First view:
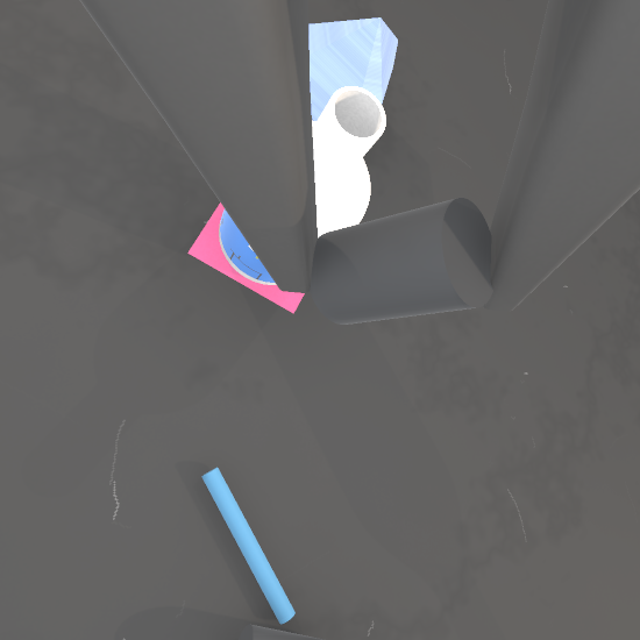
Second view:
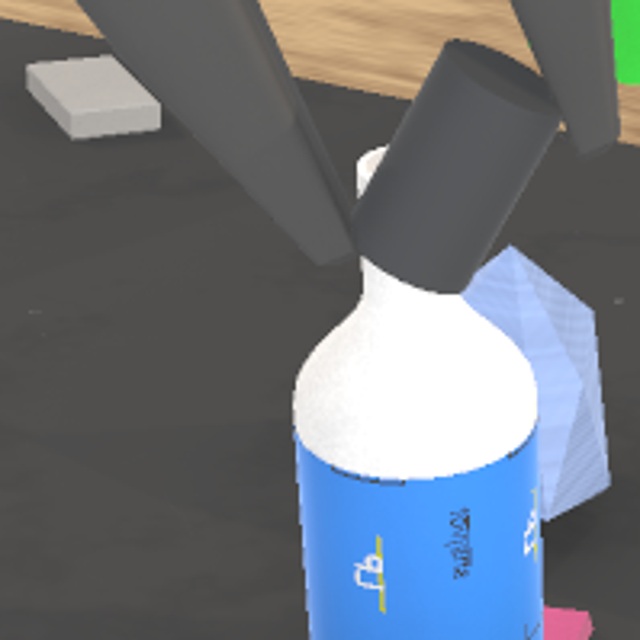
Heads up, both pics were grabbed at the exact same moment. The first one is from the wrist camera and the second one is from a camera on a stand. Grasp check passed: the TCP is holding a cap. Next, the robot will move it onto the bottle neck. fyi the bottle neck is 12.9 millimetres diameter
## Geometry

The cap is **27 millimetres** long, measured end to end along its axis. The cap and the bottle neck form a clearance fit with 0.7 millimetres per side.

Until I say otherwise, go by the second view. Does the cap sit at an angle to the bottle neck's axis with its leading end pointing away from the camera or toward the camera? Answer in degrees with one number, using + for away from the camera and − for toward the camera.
-4
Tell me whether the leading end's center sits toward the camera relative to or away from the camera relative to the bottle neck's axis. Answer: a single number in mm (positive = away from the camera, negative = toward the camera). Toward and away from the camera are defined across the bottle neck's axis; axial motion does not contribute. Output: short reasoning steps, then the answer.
The second view: leading end at (406, 257), bottle neck at (404, 164)
The first view: leading end at (338, 278), bottle neck at (358, 113)
Let g be the gap along the axis, d the offset away from the second view's camera, and s the offset to the right in the second view
s ≈ -0.3 mm
In the second view it looks -11.7 mm out along the axis: 0.89 g + 0.45 d = -11.7
In the first view it looks -25.0 mm out along the axis: 0.59 g + 0.75 d + 0.31 s = -25.0
Solving: g = 6.1 mm, d = -38.0 mm
Answer: -38.0
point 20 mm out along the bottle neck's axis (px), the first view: (397, 58)
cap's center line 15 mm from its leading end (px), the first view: (406, 265)
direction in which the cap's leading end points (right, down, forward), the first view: [-0.80, 0.12, 0.59]
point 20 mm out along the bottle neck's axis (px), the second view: (397, 32)
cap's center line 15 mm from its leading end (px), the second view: (460, 159)
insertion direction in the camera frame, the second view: [-0.04, 0.86, 0.51]
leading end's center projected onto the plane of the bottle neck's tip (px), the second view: (408, 299)
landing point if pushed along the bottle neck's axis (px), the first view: (328, 285)
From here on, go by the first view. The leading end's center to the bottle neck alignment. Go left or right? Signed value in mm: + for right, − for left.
5.7
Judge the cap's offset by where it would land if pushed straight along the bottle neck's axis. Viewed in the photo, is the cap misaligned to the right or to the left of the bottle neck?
Left
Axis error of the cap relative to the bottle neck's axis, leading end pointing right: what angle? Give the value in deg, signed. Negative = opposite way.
-30
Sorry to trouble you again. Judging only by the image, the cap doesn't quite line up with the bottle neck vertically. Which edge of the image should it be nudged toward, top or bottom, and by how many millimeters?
Top, 37.6 mm
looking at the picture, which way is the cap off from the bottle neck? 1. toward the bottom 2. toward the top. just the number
1
